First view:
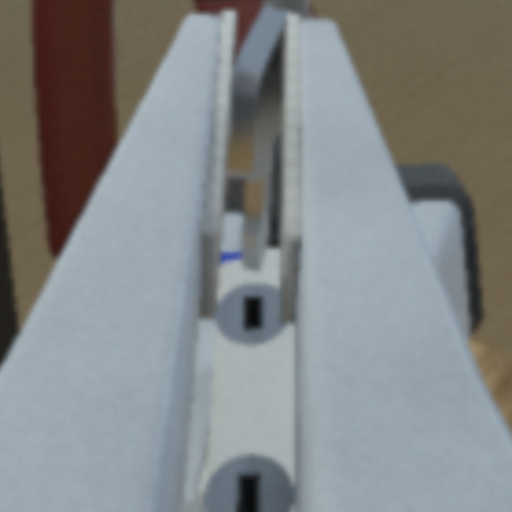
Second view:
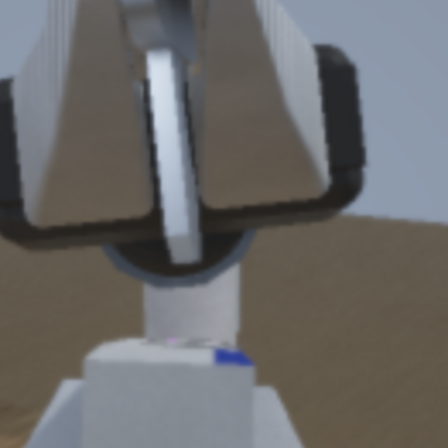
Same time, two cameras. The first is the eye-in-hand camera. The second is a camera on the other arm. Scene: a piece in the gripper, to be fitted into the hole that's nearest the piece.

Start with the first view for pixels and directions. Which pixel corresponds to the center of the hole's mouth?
[253, 313]
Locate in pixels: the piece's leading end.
[252, 266]
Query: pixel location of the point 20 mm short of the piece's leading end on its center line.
[257, 169]
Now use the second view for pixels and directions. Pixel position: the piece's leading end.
[187, 262]
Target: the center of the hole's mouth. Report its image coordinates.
[192, 346]
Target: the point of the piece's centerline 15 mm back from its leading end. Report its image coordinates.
[173, 134]
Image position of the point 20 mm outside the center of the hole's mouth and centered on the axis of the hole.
[198, 175]
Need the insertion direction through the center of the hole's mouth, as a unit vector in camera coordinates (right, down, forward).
[-0.04, 1.00, -0.01]
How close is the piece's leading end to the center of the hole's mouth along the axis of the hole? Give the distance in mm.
9.7 mm
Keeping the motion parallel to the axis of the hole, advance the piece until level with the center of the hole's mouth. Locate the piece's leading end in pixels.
[184, 346]
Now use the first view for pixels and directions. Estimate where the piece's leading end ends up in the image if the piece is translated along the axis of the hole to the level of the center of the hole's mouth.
[259, 308]
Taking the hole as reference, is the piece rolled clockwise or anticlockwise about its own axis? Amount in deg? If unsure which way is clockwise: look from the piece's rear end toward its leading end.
Hard to tell from this view: somewhere between 23° clockwise and 5° anticlockwise. A closer look or another angle would help.
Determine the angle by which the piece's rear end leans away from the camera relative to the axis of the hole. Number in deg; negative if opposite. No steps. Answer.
-1
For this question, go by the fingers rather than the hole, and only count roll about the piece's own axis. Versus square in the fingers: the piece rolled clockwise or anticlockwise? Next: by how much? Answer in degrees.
Can't tell exactly from this view: probably between 34° clockwise and 6° clockwise. A closer look or another angle would help.
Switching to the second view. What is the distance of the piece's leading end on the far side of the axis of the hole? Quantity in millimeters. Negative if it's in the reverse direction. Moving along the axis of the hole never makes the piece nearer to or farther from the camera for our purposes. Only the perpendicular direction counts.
-0.7
